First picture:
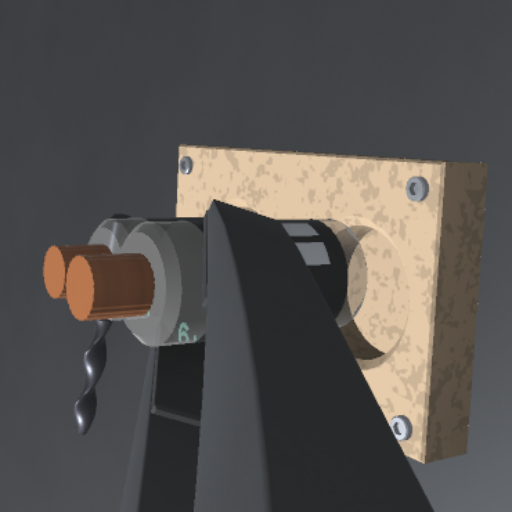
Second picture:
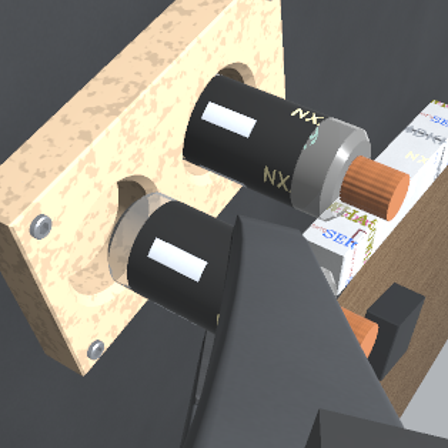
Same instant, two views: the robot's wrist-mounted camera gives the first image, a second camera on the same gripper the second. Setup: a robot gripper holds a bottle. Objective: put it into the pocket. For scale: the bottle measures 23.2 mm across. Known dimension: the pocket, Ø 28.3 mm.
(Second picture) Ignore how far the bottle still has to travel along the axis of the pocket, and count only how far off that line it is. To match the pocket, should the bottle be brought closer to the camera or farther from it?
Closer
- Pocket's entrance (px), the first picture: (352, 292)
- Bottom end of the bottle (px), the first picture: (336, 272)
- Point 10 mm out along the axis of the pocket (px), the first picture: (316, 295)
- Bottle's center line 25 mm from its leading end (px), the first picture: (241, 278)
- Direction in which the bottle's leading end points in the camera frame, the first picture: [0.83, 0.00, 0.56]
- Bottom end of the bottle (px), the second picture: (134, 235)
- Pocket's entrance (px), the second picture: (117, 241)
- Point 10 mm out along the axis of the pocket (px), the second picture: (152, 259)
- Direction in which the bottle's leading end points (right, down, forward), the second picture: [-0.83, -0.40, 0.38]
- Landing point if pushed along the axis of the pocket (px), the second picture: (134, 235)
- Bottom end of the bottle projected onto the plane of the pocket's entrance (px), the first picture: (336, 272)
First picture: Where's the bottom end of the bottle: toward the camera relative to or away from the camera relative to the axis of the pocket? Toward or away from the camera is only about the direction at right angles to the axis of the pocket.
Away
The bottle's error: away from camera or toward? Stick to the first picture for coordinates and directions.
Away from the camera.
